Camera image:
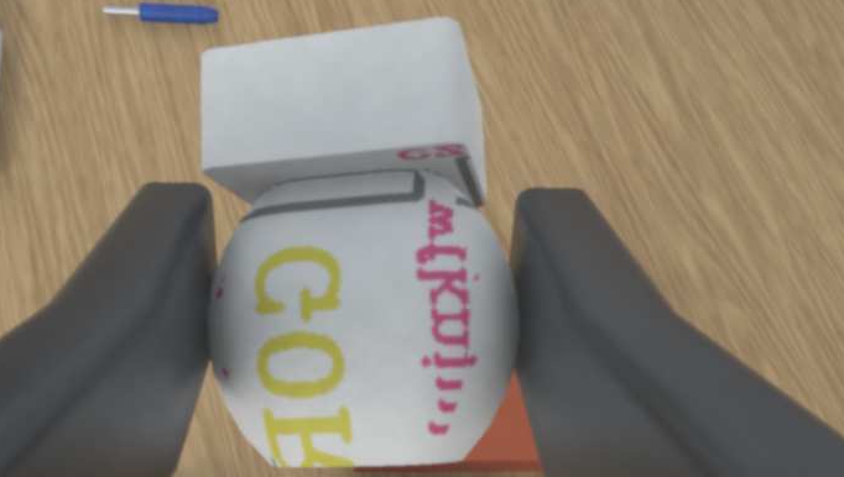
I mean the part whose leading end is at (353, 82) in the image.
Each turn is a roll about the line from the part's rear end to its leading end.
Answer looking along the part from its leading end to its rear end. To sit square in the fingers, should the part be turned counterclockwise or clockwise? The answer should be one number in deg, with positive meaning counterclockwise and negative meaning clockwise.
13
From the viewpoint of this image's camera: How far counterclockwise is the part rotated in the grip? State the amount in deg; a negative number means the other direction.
13
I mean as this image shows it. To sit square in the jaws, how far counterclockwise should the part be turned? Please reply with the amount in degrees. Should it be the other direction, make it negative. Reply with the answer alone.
-13
